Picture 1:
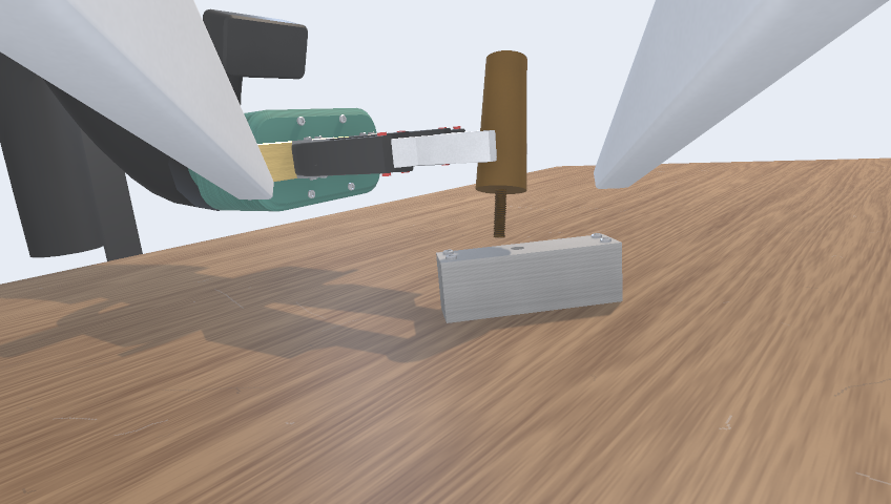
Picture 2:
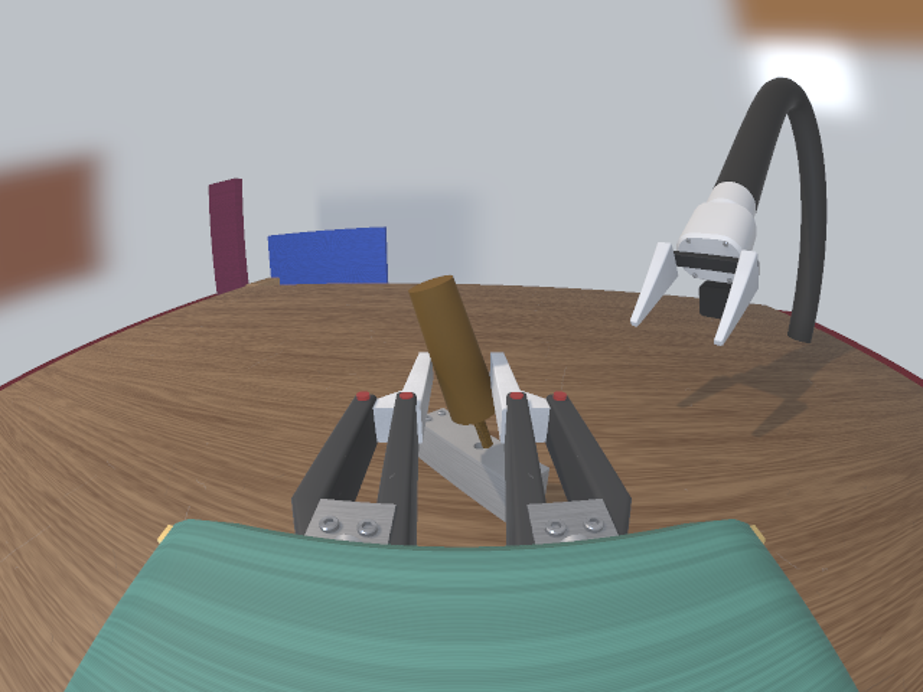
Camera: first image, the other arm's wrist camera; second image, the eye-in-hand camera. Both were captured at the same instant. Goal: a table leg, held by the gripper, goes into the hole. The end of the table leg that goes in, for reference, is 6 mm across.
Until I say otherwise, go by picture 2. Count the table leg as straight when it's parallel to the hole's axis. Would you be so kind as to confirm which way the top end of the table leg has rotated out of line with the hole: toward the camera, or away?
Toward
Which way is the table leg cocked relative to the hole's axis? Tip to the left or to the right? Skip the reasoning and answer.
right
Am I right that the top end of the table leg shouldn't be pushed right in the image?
No
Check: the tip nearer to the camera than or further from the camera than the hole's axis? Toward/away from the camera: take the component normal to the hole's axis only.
nearer
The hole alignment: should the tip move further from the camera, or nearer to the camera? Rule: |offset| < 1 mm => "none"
further
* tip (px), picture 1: (499, 237)
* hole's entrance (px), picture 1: (517, 248)
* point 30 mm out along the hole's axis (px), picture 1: (514, 185)
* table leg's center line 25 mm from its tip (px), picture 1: (501, 185)
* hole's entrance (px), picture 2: (479, 445)
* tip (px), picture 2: (487, 445)
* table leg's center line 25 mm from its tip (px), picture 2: (473, 406)
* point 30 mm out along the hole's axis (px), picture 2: (480, 396)
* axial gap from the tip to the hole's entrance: 0.58 cm
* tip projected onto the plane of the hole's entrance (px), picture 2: (487, 454)
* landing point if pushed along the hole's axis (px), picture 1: (499, 249)
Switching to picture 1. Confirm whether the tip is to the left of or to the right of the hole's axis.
left
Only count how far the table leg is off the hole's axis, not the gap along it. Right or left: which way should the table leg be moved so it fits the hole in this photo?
right
